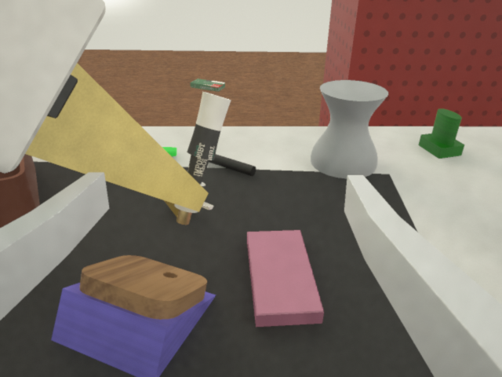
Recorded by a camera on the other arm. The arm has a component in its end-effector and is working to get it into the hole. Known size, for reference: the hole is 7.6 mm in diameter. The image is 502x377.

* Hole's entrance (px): (170, 274)
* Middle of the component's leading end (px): (182, 222)
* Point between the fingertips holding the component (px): (192, 197)
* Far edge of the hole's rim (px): (170, 272)
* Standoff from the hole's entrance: 30 mm
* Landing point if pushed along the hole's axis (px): (173, 277)
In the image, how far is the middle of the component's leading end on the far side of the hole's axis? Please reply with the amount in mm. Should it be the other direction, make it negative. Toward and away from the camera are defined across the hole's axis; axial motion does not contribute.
-4
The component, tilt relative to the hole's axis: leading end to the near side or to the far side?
Far side
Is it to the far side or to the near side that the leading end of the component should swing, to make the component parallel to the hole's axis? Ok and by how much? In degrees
Near side, 6°
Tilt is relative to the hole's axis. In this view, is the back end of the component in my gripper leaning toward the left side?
No
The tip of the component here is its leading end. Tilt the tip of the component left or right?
Right
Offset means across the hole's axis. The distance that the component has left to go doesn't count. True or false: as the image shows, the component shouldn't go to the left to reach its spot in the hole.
False
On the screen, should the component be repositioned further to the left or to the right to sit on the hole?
It should be repositioned further to the left.
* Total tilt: 8°
